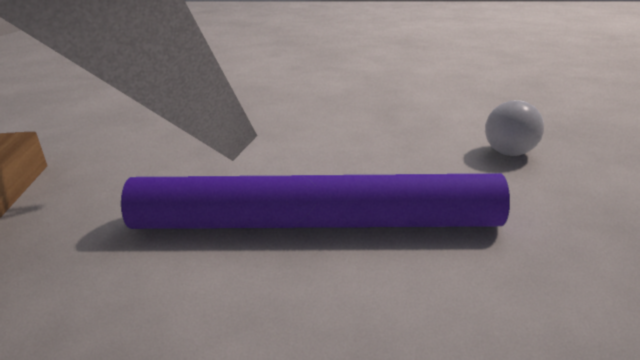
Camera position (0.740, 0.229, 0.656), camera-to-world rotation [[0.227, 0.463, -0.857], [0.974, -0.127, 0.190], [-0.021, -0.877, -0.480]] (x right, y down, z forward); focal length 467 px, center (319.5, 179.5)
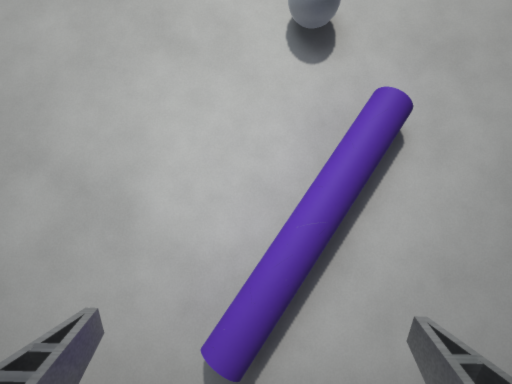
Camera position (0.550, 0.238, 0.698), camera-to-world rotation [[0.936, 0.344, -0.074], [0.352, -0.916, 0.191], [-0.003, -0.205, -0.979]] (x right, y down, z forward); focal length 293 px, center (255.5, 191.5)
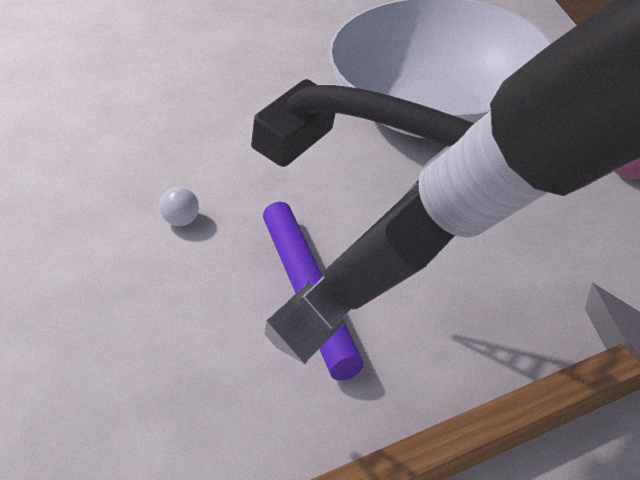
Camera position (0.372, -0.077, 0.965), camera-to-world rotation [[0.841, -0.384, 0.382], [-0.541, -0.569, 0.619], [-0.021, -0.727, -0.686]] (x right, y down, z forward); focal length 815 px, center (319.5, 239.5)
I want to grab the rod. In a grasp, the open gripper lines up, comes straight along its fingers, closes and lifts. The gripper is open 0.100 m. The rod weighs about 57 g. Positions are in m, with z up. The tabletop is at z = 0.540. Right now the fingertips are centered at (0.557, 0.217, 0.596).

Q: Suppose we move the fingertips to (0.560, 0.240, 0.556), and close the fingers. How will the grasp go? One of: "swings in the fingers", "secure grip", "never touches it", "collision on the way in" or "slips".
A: slips

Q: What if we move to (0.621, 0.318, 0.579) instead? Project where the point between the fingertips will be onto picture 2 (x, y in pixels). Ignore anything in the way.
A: (474, 135)
